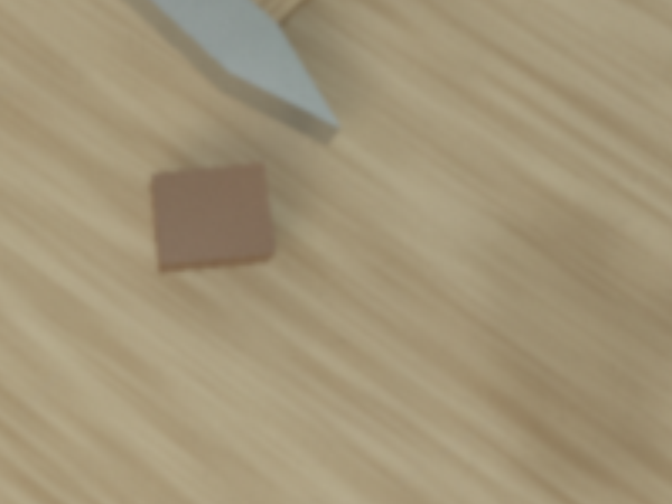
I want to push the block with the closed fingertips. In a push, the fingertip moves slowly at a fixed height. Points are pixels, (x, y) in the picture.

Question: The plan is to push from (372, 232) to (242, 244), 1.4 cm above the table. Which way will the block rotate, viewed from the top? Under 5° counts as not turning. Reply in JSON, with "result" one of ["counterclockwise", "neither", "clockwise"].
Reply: {"result": "clockwise"}
